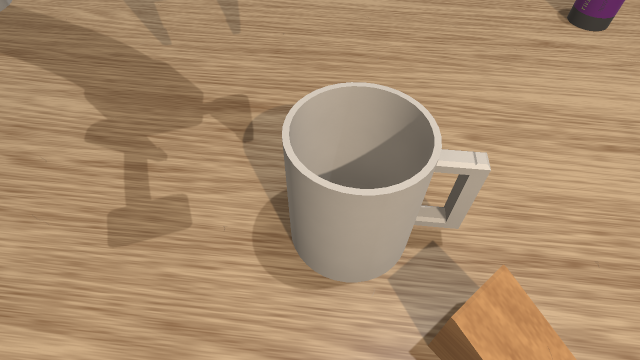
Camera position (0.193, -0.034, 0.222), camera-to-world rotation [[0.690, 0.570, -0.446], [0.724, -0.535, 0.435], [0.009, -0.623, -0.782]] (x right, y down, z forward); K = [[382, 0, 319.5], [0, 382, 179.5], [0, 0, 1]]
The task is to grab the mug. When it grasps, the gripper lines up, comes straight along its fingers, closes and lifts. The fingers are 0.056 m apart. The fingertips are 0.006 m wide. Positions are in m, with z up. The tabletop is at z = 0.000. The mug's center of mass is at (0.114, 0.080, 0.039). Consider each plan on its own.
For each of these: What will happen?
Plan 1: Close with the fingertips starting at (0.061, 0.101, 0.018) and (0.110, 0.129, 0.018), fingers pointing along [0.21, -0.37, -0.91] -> The fingers miss it, and close on air.
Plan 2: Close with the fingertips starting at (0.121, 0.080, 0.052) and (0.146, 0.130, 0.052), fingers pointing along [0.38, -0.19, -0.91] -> It's held firmly, and lifts cleanly.
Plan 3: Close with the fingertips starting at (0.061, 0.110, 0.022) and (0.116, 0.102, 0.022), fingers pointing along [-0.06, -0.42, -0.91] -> A finger hits the mug on the way in.
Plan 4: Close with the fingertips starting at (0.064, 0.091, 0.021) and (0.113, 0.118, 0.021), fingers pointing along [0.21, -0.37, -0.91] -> It slips out as the fingers close.
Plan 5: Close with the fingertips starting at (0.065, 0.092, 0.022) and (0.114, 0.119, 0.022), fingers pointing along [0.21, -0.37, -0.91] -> A finger catches its edge, and pushes it aside.
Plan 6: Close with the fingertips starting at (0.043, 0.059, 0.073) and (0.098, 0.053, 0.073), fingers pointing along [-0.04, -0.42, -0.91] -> It's held firmly, and lifts cleanly.
